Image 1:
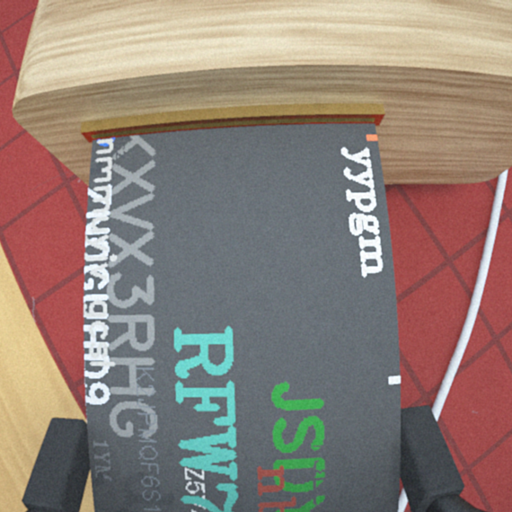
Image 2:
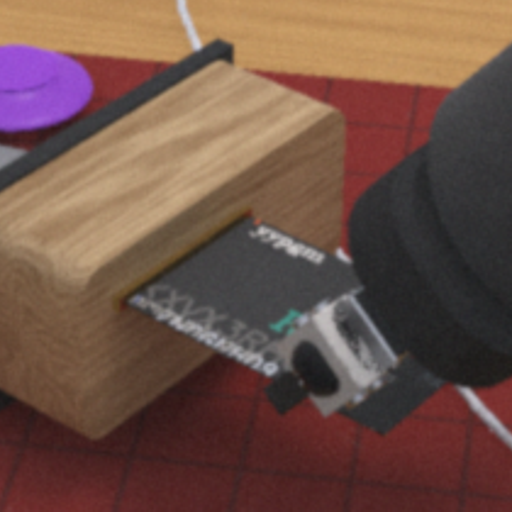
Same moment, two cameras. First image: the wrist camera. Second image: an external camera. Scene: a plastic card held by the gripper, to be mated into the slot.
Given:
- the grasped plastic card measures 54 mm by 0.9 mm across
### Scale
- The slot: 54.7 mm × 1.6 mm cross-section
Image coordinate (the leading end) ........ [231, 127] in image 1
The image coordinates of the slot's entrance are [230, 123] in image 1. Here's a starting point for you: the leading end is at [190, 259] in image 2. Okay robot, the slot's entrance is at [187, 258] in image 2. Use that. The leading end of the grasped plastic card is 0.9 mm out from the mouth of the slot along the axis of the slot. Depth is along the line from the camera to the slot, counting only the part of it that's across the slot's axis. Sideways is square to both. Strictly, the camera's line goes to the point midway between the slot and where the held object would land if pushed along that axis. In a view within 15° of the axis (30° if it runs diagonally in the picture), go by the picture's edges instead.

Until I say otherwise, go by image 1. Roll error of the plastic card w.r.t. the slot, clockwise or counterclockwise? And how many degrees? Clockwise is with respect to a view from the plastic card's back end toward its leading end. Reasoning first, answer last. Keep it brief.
Across its leading end, its midline runs from [99, 139] to [367, 124]
Matched to the slot, that would run from [99, 139] to [367, 124]
So it's rolled about 0°
=> 0°
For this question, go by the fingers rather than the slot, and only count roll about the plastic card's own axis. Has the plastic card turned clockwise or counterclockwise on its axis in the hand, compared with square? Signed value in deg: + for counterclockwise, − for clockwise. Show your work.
Across its leading end, its midline runs from [99, 139] to [367, 124]
Square in the fingers, that would run from [97, 136] to [365, 127]
So it's rolled about 3° counterclockwise
=> 3
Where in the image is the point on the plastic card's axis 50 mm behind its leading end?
[240, 410]
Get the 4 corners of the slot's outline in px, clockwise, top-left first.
[93, 134], [371, 118], [369, 121], [96, 138]
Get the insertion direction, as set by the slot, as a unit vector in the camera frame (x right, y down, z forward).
[-0.03, -0.98, 0.18]
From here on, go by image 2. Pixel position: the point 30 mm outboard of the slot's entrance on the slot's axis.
[272, 300]
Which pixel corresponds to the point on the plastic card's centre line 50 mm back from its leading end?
[334, 329]
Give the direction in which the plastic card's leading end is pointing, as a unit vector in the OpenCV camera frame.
[-0.78, -0.30, 0.55]
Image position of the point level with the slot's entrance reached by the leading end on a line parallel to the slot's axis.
[188, 258]
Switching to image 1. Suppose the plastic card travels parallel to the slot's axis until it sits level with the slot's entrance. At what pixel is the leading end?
[231, 123]
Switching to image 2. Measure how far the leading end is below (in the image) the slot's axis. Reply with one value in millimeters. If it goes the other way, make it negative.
-0.1
